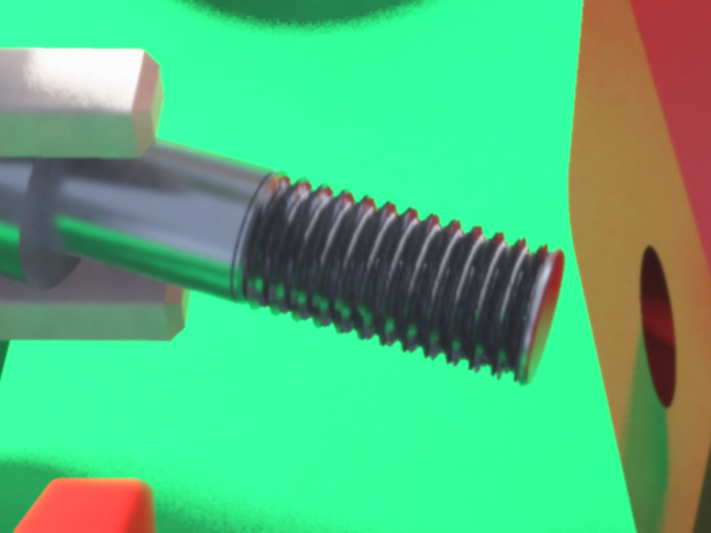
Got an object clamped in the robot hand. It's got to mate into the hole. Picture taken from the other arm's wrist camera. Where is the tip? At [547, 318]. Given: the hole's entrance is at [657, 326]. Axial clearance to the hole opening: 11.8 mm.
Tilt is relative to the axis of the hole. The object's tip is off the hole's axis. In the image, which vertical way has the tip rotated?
Down
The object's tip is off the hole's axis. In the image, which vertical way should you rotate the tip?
Up
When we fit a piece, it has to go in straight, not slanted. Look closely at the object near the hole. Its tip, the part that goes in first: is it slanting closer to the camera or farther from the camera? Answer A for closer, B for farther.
A
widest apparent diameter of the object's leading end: 135 px
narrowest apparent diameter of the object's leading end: 13 px
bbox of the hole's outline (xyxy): [639, 245, 676, 408]
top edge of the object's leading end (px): [564, 253]
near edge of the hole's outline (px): [674, 325]
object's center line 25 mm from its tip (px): [331, 257]
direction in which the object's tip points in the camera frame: [0.96, 0.24, -0.17]
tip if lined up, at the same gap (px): [550, 336]
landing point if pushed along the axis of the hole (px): [652, 308]
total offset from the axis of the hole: 2.5 mm
